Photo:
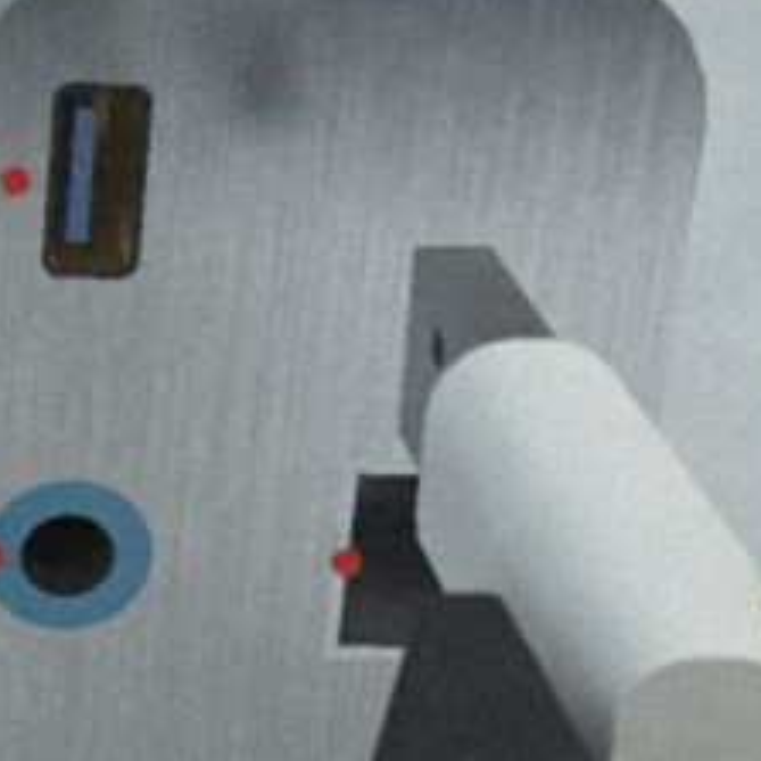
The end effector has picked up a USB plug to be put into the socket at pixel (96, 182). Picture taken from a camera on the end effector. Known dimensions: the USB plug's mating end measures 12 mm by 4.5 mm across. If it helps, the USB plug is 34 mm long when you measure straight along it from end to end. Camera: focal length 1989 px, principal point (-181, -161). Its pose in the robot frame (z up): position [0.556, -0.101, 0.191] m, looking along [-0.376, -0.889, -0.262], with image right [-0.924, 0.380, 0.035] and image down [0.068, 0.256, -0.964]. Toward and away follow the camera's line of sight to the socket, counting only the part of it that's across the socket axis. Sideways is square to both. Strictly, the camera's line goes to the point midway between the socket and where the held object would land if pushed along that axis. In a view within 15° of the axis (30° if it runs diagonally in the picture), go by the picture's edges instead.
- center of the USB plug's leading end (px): (443, 340)
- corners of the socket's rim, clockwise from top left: (63, 91), (143, 93), (128, 270), (50, 268)
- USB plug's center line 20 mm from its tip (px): (572, 555)
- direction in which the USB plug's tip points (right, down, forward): [0.00, -0.26, 0.97]
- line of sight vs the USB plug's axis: 33.5°
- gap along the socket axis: 21 mm
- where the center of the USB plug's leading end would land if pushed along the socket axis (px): (343, 182)
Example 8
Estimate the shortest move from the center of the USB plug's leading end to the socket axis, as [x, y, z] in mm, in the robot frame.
[15.4, -6.0, -0.4]
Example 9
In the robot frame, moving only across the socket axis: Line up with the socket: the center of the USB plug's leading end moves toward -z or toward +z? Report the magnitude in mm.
0 mm
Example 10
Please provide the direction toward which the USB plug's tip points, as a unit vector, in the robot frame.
[-0.38, -0.92, 0.00]
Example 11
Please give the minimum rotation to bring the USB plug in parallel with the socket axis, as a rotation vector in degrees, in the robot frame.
[0, 0, 1]
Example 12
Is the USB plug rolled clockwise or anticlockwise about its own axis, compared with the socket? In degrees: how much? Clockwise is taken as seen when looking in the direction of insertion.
2.0° anticlockwise
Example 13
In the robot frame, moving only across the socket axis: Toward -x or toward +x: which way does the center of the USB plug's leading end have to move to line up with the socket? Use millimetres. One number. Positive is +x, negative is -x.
15
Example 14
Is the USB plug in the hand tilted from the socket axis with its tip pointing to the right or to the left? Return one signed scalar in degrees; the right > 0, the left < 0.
1.0
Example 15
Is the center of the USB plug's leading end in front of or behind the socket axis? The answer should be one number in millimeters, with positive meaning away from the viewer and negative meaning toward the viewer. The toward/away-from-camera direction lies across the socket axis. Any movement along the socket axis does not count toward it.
8
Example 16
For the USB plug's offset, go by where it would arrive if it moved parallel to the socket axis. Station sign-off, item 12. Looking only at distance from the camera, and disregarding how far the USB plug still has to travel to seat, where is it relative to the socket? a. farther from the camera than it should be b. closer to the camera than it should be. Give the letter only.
a
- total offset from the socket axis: 17 mm
